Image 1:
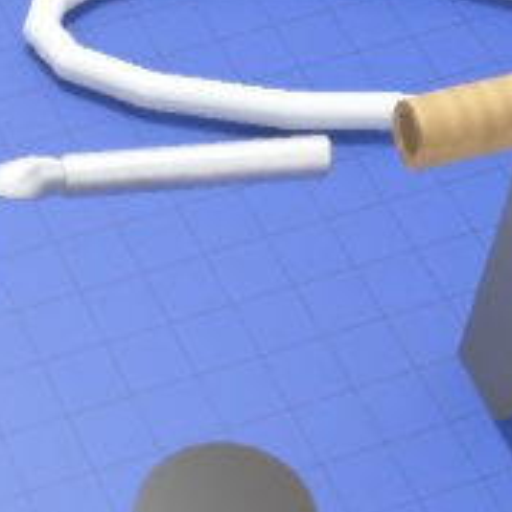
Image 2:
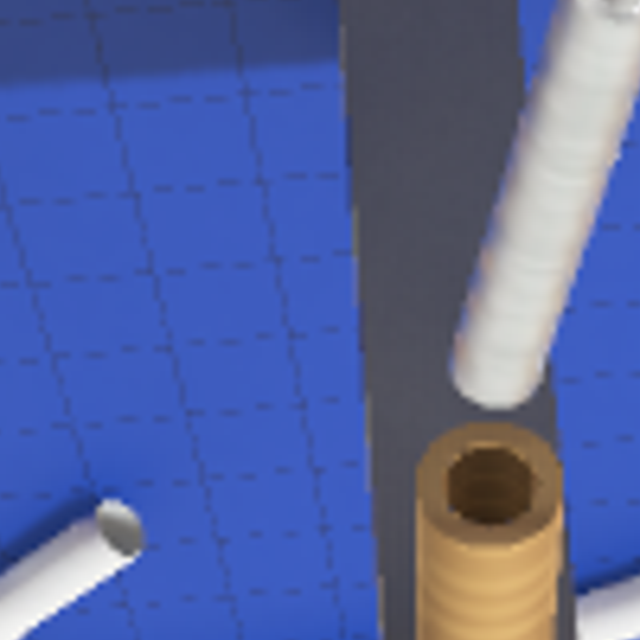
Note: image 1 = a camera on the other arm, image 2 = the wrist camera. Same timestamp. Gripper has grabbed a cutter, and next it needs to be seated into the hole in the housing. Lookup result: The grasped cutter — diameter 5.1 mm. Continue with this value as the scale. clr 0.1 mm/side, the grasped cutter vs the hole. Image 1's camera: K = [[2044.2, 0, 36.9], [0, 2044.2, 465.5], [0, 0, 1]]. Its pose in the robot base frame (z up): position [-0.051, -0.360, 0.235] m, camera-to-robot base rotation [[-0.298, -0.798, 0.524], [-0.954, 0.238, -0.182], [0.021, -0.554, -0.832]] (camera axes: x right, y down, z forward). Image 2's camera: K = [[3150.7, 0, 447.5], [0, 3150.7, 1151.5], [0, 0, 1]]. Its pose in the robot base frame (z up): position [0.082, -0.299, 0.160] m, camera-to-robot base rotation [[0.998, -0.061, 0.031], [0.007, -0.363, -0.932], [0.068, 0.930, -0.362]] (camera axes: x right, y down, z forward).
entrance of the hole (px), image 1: (407, 135)
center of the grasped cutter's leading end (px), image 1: (328, 156)
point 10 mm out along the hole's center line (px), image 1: (328, 153)
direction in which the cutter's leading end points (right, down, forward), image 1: [0.99, -0.09, 0.10]
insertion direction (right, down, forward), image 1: [0.95, -0.24, 0.18]
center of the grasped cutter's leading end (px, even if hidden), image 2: (492, 373)
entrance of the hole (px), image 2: (489, 484)
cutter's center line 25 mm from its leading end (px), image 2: (591, 67)
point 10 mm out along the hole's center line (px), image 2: (493, 381)
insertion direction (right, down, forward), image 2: [-0.01, 0.36, 0.93]
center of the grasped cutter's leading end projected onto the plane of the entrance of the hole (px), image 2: (488, 475)
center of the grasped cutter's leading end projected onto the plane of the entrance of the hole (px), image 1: (406, 138)

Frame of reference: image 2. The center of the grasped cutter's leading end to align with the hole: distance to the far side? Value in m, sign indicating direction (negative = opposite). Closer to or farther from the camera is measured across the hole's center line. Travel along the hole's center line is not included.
-0.001

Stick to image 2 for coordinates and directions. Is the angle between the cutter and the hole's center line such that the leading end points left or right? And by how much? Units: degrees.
left, 10°

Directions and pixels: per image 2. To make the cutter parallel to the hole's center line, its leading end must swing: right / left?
right
